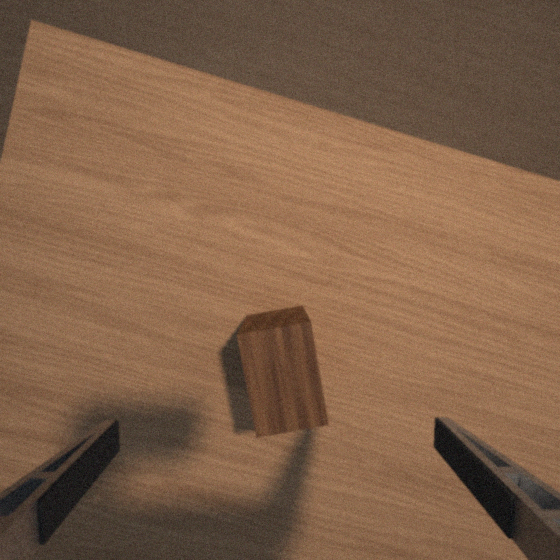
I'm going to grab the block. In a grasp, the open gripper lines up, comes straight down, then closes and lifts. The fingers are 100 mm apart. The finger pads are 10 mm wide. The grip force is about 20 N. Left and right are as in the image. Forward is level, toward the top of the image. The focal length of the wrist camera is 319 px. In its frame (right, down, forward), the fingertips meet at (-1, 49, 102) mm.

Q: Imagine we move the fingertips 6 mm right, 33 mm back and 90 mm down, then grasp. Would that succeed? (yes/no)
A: no

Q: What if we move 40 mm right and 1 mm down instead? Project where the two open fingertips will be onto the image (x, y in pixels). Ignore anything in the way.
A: (246, 432) and (555, 429)

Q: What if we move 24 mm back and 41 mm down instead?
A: (166, 435) and (387, 433)

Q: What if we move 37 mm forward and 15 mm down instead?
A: (136, 310) and (416, 308)

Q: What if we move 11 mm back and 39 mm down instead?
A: (164, 410) and (389, 408)

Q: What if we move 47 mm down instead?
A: (170, 377) and (384, 376)

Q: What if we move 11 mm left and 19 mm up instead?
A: (37, 478) and (427, 474)

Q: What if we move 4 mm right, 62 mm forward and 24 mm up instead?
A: (76, 232) and (514, 231)

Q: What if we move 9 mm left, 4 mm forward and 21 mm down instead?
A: (122, 395) and (383, 393)
